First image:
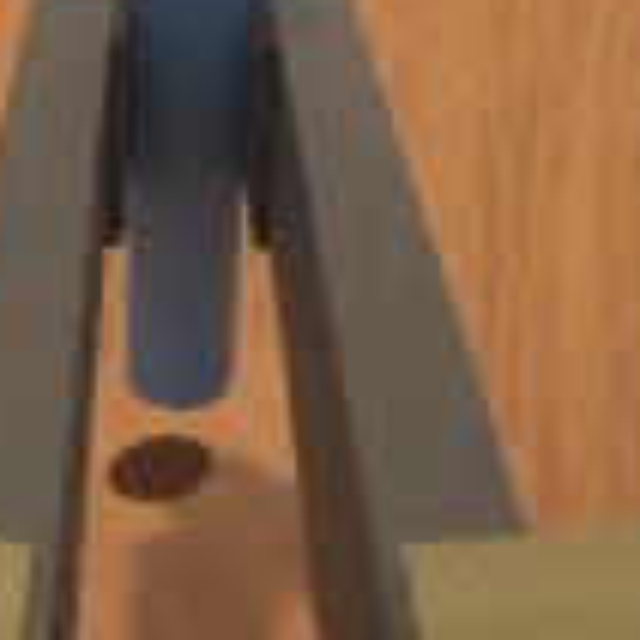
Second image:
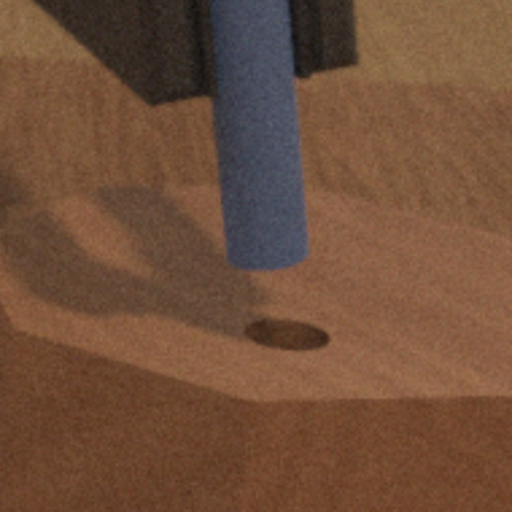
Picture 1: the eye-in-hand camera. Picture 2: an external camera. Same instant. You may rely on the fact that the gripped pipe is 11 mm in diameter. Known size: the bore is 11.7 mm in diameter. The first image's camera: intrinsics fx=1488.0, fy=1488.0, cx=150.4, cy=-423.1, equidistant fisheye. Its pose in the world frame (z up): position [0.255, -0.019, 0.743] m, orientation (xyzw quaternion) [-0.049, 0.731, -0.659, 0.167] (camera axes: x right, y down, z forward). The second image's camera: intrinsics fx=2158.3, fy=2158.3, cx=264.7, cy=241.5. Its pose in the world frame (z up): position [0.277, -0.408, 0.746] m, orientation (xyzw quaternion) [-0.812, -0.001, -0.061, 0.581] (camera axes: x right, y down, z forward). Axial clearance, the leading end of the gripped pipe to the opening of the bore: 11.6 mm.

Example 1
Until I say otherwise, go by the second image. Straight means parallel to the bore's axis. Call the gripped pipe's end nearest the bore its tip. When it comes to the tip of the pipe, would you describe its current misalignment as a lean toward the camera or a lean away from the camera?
Away

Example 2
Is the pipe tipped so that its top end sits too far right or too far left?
left

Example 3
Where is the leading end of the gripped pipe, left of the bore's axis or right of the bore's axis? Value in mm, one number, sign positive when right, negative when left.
-3.7

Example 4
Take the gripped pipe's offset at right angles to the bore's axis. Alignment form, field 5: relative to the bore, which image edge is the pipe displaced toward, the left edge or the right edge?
Left edge

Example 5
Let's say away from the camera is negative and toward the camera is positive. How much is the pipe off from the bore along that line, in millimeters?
+1.6 mm

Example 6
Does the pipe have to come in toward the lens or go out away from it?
out
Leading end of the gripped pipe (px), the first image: [179, 378]
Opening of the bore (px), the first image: [160, 468]
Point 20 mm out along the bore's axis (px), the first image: [125, 319]
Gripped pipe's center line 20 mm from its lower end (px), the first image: [184, 214]
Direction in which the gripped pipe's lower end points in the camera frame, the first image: [-0.02, 1.00, 0.08]
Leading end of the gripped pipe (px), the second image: [268, 254]
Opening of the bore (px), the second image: [286, 334]
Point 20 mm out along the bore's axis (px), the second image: [302, 193]
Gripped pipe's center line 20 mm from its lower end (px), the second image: [254, 112]
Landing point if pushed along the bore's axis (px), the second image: [259, 335]
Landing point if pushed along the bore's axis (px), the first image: [198, 462]
